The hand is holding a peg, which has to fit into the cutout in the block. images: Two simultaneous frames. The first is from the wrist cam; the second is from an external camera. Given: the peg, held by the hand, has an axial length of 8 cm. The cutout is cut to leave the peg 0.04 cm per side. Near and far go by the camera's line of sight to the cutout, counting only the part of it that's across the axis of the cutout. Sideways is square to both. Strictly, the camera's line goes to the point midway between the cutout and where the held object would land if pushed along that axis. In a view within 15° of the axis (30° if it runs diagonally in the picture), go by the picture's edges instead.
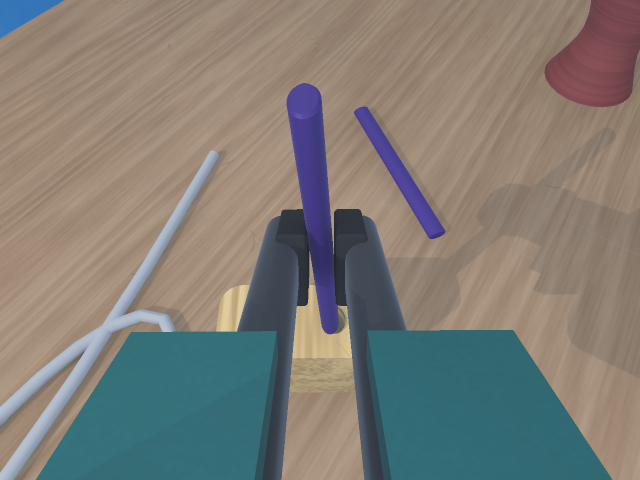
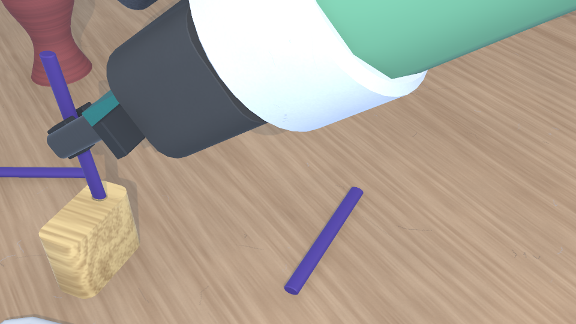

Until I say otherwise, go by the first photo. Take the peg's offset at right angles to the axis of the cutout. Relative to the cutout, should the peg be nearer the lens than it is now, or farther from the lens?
Farther
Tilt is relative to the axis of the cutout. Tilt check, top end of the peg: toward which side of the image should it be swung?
Right
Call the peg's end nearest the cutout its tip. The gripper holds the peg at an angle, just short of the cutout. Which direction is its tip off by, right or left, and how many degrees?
Right, 3.4 degrees
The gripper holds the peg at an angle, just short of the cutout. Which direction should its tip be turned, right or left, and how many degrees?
Left, 3.4 degrees
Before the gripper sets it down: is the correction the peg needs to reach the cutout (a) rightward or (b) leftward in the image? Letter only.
a
